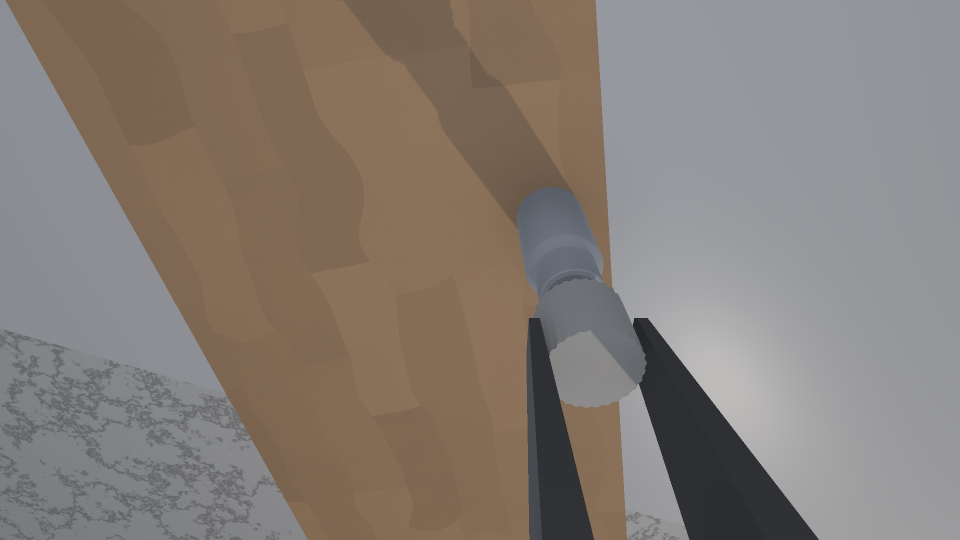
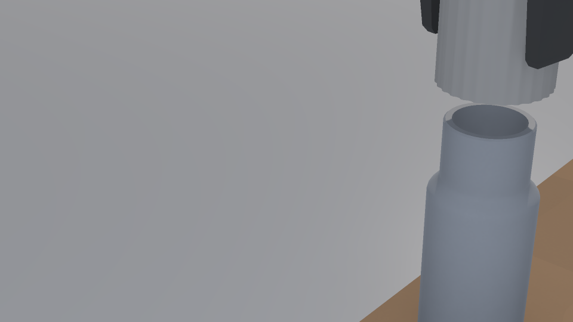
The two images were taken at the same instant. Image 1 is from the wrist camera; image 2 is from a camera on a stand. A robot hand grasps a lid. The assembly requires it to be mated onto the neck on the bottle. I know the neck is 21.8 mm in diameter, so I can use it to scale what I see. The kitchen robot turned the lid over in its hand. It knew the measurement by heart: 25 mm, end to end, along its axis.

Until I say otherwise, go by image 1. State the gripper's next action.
It's lined up and straight, so guide it straight on.

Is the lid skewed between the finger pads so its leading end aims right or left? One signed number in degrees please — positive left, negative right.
0

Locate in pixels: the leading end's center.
(578, 316)

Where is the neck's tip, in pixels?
(573, 298)

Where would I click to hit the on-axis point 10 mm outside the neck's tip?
(578, 316)

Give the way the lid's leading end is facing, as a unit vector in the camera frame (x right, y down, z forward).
[0.00, -0.51, 0.86]

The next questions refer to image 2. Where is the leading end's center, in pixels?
(494, 82)

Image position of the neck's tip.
(490, 119)

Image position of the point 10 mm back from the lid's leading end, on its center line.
(498, 41)

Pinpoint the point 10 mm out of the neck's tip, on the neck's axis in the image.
(493, 80)

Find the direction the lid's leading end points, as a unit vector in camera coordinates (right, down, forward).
[0.01, 0.89, 0.45]

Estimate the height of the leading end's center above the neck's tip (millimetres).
10

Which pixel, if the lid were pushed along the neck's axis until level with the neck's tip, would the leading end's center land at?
(490, 119)

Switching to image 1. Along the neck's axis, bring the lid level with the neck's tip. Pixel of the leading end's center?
(573, 299)
